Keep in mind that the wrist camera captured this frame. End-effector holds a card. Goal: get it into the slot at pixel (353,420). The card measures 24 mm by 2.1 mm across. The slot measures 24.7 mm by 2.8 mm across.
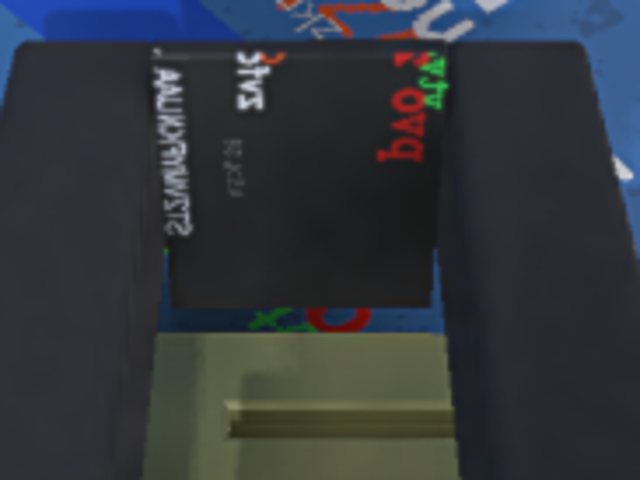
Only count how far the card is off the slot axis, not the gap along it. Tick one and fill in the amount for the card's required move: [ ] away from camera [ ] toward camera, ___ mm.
Toward camera, 0.9 mm
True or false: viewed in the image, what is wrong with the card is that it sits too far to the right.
False
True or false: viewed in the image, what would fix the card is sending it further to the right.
True
